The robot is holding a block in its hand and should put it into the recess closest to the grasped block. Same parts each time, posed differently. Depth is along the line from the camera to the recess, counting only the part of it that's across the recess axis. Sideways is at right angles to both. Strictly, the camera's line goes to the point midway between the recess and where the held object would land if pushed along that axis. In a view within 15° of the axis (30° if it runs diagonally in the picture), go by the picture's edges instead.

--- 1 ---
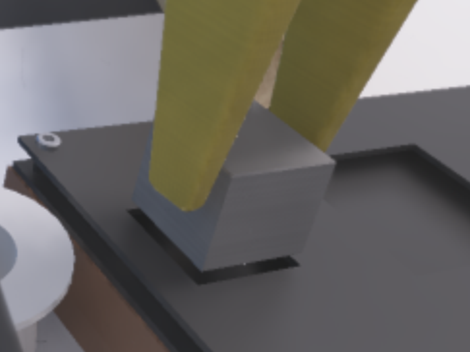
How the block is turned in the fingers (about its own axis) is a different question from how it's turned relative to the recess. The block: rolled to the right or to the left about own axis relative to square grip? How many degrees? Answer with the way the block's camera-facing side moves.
left, 10 degrees

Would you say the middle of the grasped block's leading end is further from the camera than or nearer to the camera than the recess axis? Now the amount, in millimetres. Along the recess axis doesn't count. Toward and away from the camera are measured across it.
0 mm

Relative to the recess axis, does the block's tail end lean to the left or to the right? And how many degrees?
0 degrees
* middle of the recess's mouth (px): [211, 237]
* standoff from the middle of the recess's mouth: 3 mm

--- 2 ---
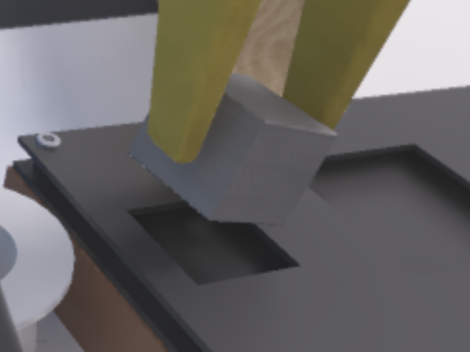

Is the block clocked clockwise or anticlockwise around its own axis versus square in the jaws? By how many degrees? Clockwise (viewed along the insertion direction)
anticlockwise, 7 degrees

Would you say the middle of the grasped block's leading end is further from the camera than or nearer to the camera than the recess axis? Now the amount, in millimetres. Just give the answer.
further, 5 mm

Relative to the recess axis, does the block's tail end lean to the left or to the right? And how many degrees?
right, 11 degrees
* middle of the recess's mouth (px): [211, 237]
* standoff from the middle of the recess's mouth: 9 mm

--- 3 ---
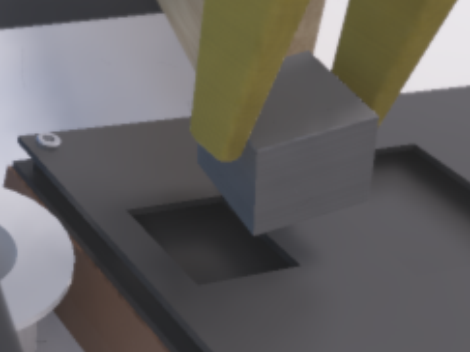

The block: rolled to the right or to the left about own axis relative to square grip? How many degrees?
left, 9 degrees

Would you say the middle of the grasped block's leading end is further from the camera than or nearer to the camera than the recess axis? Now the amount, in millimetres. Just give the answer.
further, 14 mm

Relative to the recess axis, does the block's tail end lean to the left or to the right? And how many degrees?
left, 12 degrees
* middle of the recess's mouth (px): [211, 237]
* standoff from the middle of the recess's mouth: 11 mm

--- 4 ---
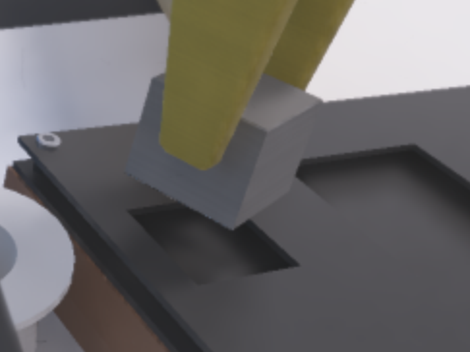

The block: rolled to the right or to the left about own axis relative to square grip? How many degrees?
0 degrees

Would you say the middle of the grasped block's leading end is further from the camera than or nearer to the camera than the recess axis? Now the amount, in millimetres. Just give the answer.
further, 4 mm

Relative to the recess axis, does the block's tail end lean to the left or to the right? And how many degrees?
right, 1 degree
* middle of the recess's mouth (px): [211, 237]
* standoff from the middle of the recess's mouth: 10 mm

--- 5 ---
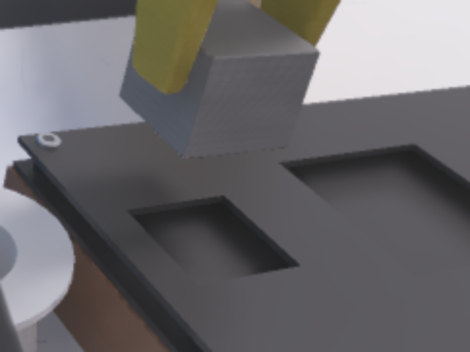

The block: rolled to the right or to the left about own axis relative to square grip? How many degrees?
left, 6 degrees

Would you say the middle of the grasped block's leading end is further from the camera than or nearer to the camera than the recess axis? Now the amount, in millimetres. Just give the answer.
further, 10 mm

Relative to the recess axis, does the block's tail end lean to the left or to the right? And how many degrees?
0 degrees
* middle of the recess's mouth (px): [211, 237]
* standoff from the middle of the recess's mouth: 22 mm

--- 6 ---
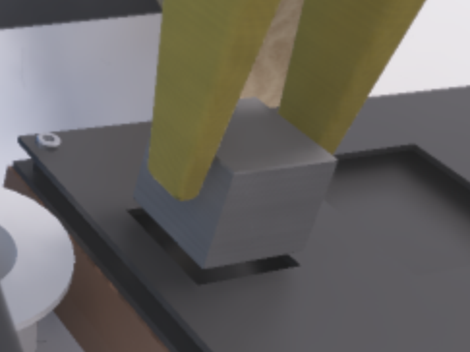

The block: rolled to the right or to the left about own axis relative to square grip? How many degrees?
0 degrees

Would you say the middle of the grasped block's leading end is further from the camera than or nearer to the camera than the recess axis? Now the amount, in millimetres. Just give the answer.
0 mm

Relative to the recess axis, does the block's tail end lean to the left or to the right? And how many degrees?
0 degrees
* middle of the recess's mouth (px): [211, 237]
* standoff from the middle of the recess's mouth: 3 mm
